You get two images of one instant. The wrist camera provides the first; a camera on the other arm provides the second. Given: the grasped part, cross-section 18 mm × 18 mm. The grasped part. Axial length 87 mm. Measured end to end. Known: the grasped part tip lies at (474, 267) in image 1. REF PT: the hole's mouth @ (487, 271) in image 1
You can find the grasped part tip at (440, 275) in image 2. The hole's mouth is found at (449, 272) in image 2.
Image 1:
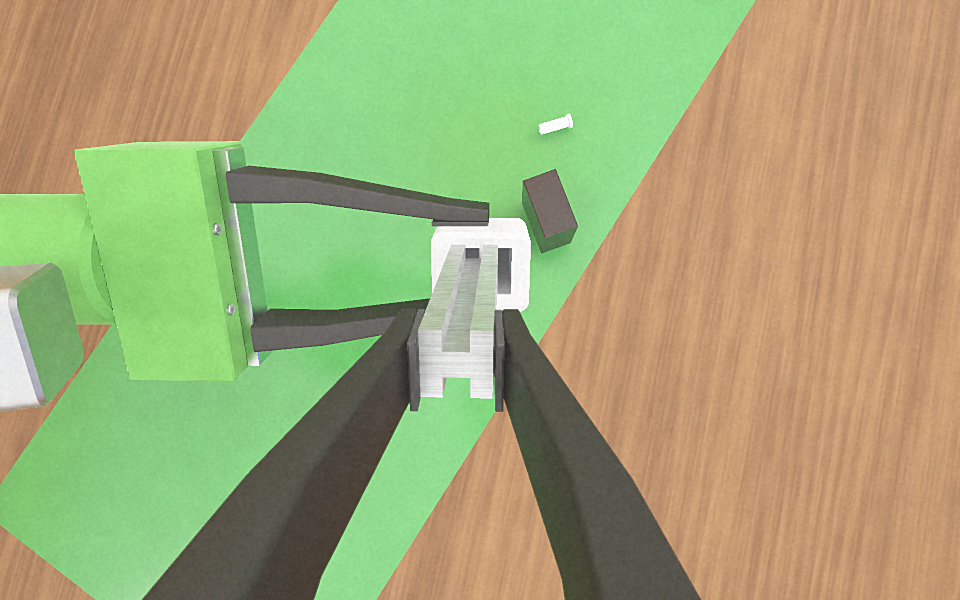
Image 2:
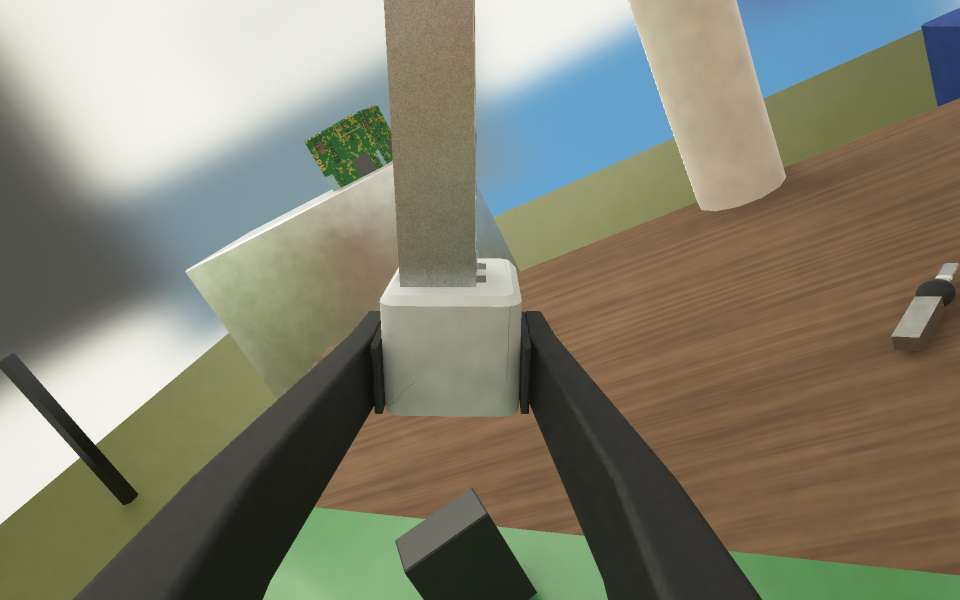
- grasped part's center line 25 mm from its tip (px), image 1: (470, 286)
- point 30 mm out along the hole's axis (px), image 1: (486, 297)
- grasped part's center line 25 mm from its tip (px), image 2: (437, 174)
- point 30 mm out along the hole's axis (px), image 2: (447, 153)
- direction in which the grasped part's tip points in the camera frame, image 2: [0.01, 0.94, 0.34]
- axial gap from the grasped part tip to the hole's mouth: 0.0005 m
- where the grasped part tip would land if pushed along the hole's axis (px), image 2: (441, 277)
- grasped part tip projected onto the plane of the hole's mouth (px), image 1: (474, 266)
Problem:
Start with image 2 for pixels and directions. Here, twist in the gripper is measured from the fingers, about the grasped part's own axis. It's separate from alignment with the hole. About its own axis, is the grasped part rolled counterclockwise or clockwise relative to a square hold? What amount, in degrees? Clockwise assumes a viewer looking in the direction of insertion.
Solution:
0 deg
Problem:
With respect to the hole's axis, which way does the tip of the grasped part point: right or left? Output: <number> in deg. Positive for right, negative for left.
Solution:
1
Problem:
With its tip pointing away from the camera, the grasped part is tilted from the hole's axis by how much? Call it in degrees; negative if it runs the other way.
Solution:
1
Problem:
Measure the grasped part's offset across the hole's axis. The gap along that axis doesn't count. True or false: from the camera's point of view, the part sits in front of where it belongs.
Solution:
True
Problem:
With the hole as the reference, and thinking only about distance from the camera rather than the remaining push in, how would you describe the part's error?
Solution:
Closer to the camera than the target
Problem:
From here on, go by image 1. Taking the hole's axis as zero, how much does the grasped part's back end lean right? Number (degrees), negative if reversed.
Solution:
-1
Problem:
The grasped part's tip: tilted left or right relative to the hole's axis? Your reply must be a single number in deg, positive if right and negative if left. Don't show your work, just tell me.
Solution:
1
